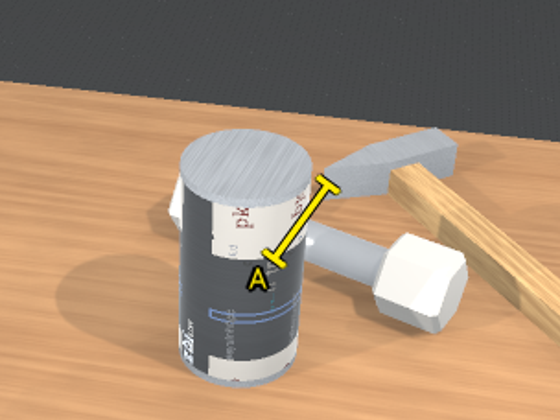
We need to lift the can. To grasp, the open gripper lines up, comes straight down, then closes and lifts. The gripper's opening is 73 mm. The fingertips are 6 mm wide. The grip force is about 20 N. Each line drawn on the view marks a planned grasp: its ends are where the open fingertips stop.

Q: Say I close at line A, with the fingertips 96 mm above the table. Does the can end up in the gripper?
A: No
